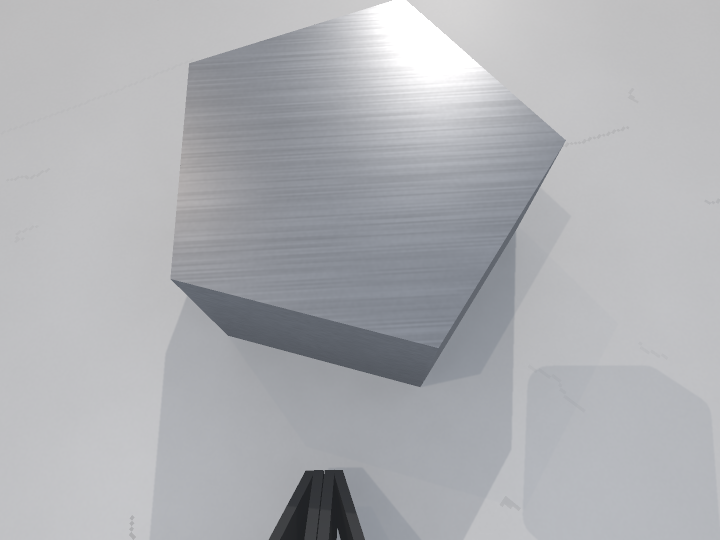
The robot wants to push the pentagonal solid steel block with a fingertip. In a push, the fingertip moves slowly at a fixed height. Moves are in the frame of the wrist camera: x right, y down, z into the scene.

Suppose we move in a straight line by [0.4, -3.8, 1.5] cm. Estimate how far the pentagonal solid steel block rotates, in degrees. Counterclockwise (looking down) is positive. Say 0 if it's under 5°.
0
